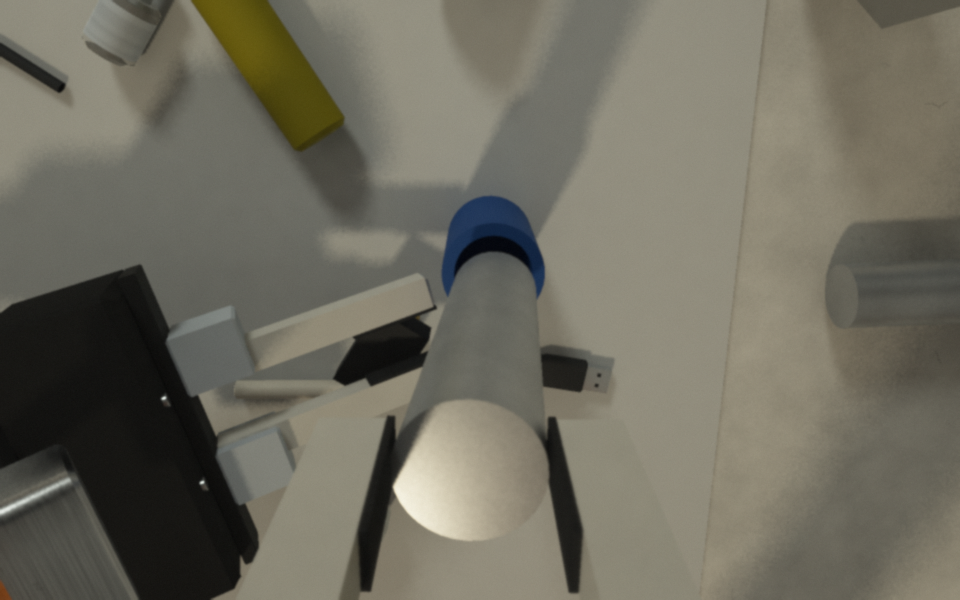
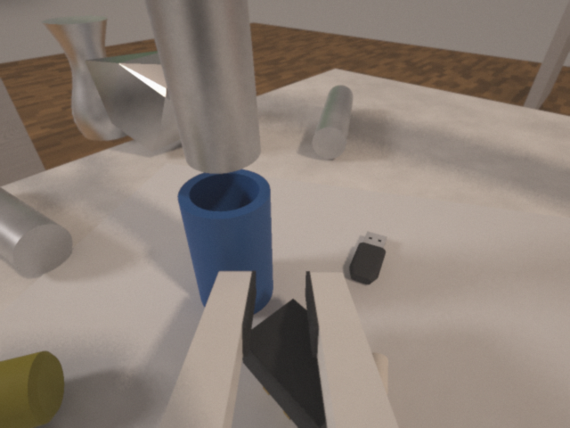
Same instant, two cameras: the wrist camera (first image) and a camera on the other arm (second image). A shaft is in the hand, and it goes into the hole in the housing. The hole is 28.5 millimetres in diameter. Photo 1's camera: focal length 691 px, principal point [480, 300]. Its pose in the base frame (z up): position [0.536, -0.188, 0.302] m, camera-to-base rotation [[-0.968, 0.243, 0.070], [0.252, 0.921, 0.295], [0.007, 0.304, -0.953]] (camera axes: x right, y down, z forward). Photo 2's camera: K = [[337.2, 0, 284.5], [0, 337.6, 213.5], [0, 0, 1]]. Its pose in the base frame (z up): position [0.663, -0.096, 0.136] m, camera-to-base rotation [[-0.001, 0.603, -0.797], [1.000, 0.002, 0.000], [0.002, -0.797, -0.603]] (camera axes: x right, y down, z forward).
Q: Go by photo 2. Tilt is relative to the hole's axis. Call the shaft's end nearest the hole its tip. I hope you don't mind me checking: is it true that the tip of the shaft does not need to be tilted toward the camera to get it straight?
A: No
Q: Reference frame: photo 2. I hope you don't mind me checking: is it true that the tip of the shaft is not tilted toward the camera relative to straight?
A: Yes
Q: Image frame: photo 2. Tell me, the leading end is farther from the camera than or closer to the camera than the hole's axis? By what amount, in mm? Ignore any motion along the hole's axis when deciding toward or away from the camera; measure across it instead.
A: Closer, 0.9 mm
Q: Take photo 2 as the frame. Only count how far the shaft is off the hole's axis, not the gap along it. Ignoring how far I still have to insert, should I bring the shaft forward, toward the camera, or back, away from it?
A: I should bring it back.
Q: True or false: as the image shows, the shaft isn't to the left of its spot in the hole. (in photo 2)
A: True
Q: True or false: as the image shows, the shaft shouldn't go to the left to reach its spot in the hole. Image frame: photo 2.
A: False
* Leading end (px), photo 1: [494, 292]
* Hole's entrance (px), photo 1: [493, 274]
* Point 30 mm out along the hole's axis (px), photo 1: [495, 299]
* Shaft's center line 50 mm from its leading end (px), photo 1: [487, 343]
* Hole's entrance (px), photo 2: [224, 190]
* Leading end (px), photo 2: [223, 152]
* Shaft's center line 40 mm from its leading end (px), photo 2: [203, 35]
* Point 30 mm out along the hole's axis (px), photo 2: [215, 120]
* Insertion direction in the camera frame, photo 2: [0.00, 0.80, 0.60]
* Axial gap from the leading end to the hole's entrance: 17.5 mm
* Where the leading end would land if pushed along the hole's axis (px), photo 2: [228, 191]
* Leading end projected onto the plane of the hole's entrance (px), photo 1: [492, 278]
